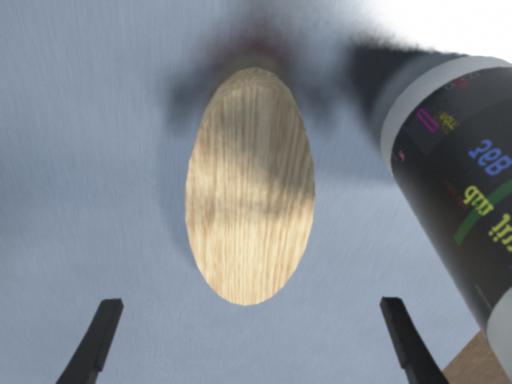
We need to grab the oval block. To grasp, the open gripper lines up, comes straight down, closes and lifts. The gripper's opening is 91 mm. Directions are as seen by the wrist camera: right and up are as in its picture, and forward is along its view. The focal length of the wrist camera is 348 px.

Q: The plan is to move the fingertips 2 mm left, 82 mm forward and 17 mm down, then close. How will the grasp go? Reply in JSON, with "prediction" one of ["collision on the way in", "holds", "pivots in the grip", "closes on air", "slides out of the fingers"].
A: {"prediction": "slides out of the fingers"}
